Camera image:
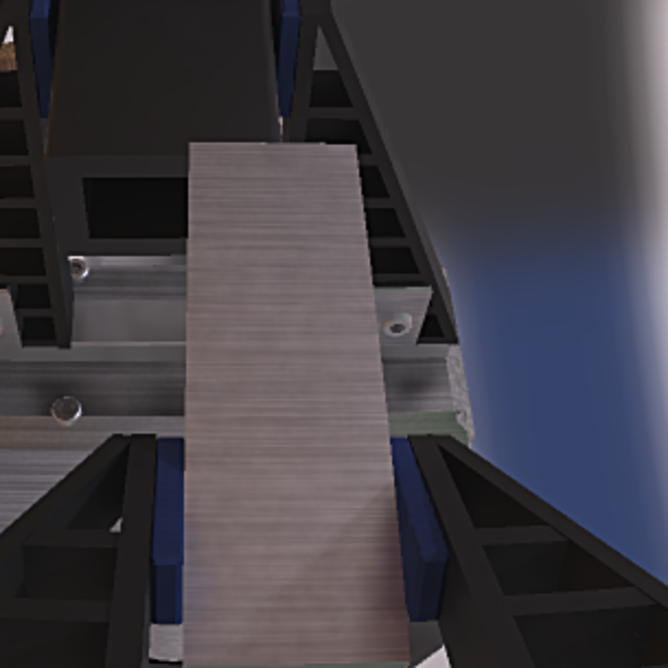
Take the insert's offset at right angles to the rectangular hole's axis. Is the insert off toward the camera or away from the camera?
toward the camera
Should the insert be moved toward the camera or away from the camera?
away from the camera
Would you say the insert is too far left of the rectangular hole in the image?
No
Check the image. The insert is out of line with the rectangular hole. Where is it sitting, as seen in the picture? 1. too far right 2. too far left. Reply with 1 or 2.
1
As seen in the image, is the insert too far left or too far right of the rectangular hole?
Too far right
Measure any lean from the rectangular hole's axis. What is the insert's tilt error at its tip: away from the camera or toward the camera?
The tip is off by 6° away from the camera.
